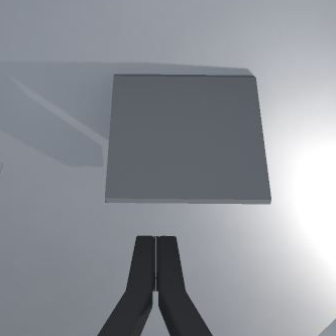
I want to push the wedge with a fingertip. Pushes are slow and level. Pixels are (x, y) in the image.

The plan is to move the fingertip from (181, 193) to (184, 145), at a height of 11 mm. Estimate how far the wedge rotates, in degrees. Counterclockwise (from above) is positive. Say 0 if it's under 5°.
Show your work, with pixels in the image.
In the image, it goes mostly up.
The center of mass is at (184, 138).
The push's line passes through the center of mass.
Pushing up, through the center of mass, slides it with almost no turn.
Answer: 0
